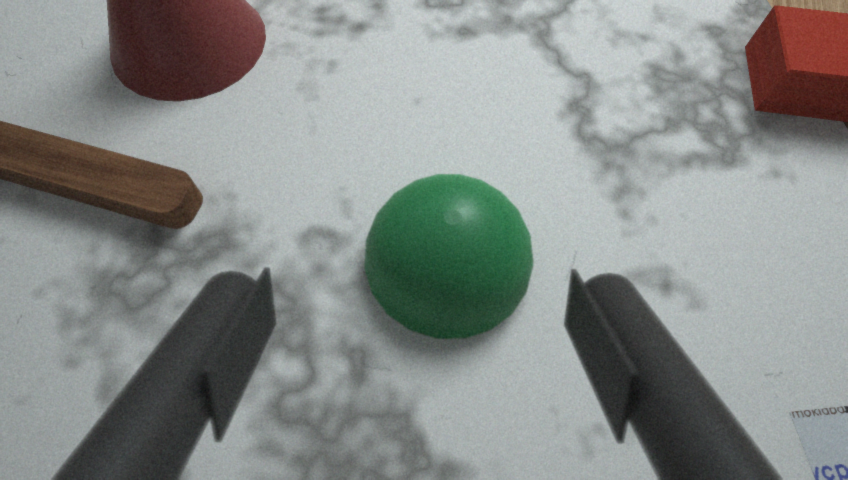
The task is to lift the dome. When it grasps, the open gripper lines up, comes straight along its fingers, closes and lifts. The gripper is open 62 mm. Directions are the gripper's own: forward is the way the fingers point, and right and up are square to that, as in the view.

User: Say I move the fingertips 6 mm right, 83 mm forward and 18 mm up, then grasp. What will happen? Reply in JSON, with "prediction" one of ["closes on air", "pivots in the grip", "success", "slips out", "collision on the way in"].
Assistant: {"prediction": "closes on air"}
